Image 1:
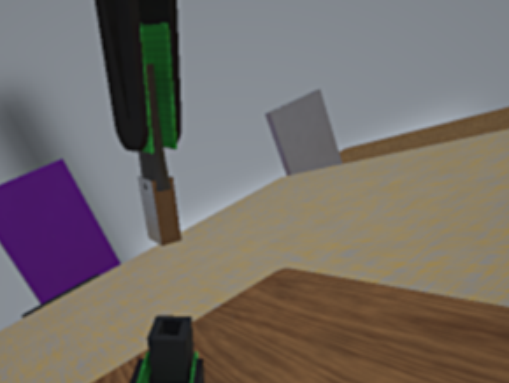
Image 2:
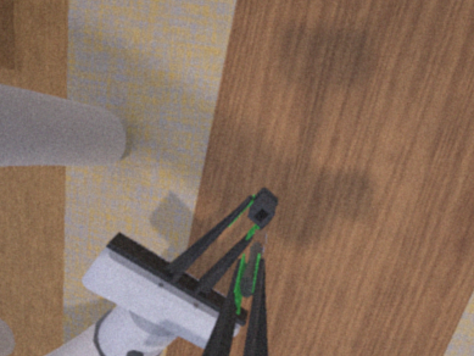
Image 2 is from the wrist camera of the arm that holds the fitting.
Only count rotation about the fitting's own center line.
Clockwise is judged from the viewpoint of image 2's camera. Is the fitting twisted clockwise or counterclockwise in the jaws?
Clockwise
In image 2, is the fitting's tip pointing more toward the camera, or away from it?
Away
